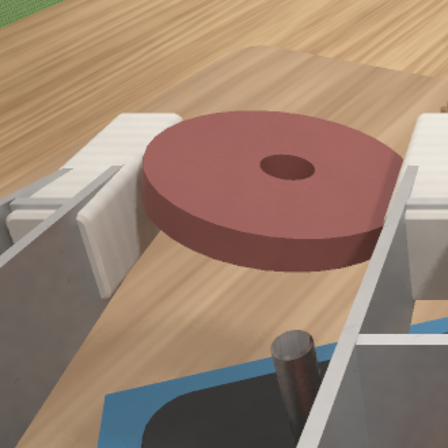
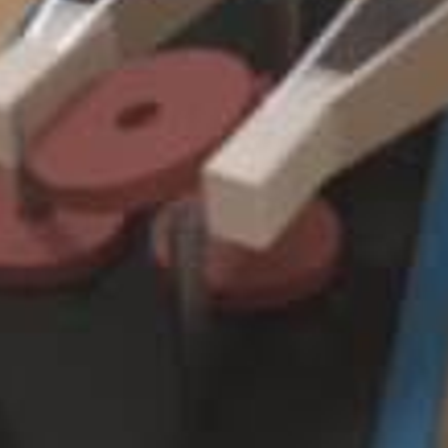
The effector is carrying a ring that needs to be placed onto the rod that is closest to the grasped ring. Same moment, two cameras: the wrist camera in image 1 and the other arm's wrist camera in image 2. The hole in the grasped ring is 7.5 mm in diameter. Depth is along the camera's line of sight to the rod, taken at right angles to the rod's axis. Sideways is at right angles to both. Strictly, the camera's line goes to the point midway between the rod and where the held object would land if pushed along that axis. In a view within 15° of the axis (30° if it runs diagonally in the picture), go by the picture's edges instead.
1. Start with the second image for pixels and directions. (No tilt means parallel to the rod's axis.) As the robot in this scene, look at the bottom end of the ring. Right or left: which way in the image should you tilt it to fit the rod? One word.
left
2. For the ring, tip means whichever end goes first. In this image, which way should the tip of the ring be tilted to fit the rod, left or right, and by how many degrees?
Left, 17 degrees
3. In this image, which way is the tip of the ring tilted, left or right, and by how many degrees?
Right, 17 degrees
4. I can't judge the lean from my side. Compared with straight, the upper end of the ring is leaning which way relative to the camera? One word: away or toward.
away
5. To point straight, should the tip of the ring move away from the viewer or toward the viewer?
away
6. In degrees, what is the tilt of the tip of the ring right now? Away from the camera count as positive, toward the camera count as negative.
-2°
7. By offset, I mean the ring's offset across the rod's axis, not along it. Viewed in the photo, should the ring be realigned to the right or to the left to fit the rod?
Right
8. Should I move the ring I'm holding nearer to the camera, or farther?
I should move it farther.
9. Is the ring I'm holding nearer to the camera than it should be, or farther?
It's nearer than it should be.
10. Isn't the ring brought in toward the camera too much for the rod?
Yes
